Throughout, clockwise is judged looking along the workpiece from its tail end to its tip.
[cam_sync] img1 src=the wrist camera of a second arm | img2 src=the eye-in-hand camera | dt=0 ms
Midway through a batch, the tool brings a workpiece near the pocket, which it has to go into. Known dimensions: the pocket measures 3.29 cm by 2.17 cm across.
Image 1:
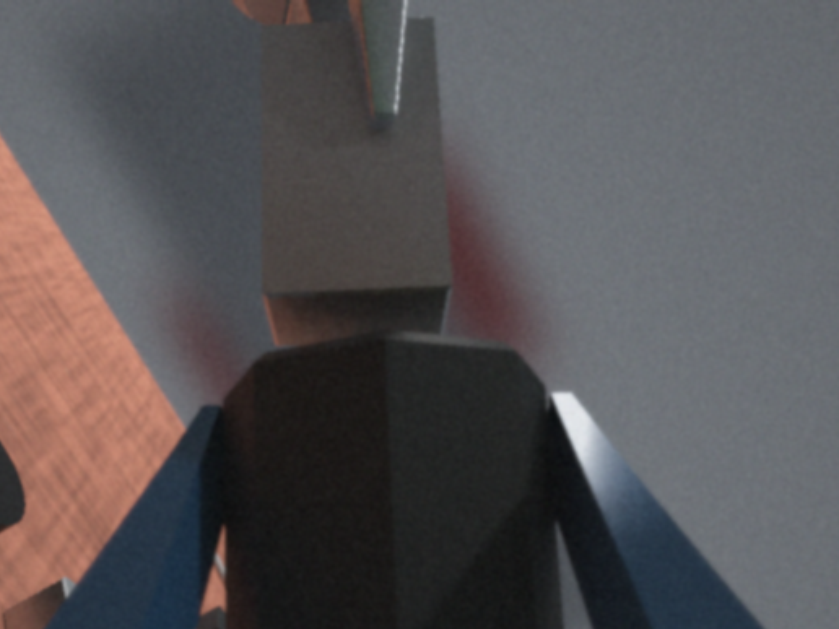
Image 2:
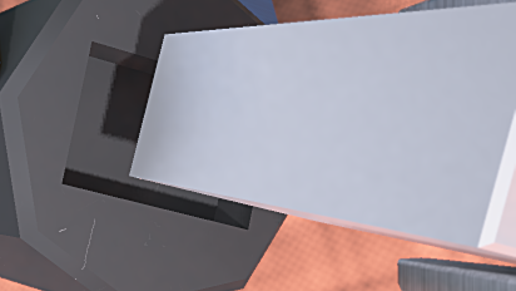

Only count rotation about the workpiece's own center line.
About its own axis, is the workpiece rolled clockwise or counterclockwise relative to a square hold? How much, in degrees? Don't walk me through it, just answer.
Clockwise, 14°
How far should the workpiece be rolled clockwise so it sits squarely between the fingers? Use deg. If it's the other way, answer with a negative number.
-14
